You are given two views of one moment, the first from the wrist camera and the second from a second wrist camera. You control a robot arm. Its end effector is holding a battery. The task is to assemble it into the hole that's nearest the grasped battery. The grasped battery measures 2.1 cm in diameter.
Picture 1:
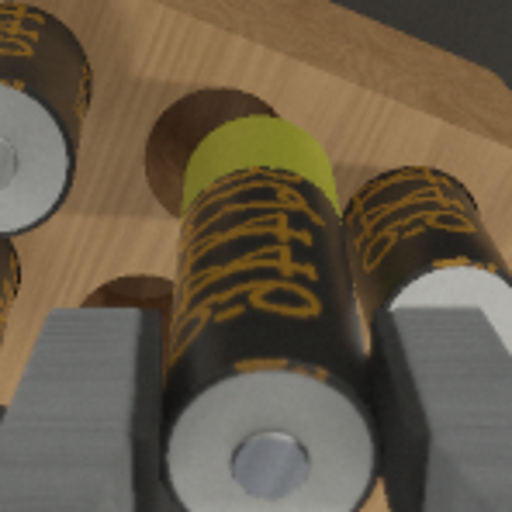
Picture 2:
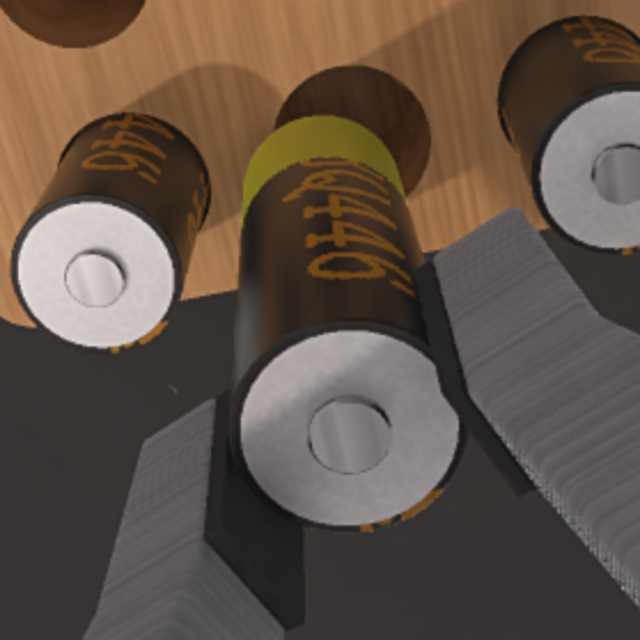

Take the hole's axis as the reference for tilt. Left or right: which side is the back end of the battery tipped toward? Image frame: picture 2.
Right
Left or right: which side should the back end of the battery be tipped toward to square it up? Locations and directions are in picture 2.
Left
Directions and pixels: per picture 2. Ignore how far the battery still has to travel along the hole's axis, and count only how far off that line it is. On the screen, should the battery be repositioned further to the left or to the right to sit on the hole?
It should be repositioned further to the right.
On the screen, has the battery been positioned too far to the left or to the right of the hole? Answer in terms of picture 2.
It has been positioned too far to the left.
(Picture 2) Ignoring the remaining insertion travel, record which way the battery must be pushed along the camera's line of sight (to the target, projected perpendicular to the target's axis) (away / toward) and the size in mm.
Toward, 3 mm
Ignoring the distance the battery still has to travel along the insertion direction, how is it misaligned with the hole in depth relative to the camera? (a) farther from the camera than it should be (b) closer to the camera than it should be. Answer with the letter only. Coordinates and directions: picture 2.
a
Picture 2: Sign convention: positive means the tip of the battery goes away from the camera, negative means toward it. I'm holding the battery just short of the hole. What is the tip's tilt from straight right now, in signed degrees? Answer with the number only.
2
